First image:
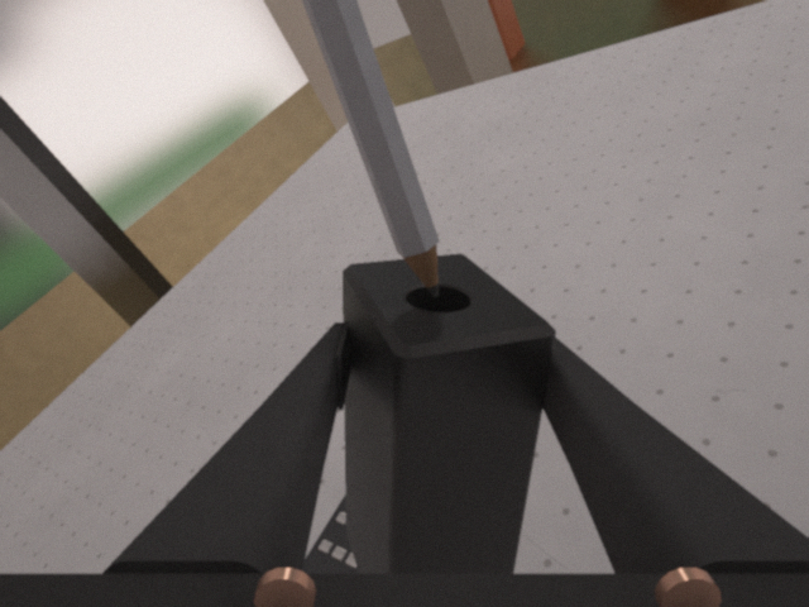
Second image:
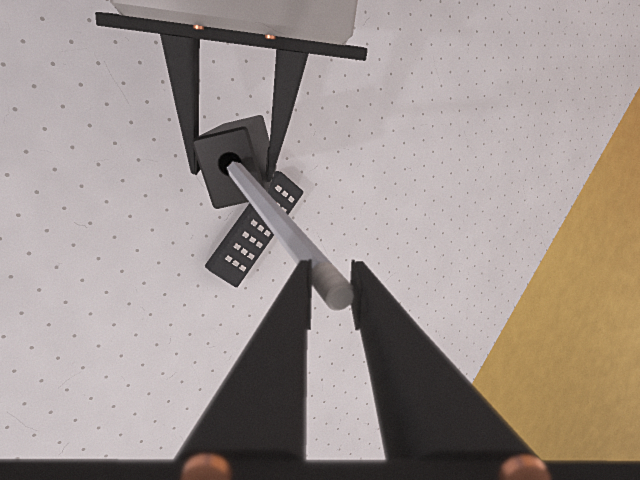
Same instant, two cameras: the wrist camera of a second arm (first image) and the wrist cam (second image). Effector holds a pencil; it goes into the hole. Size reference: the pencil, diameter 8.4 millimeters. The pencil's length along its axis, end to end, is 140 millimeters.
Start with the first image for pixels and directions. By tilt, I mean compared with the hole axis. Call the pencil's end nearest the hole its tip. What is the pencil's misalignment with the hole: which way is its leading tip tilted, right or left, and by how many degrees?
Right, 21.7 degrees
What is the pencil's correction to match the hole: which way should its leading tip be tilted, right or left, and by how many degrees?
Left, 21.7 degrees
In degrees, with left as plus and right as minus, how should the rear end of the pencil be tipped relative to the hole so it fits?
-21.7°
